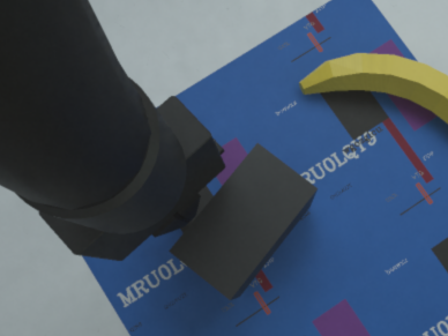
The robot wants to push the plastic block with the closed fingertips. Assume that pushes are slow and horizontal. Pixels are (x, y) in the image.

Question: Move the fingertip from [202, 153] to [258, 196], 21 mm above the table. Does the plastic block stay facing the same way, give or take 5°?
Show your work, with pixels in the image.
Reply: In the image, it goes mostly right.
The center of mass is at [247, 226].
The push's line passes above the center of mass.
Pushing right, above the center of mass, turns it clockwise.
Answer: No
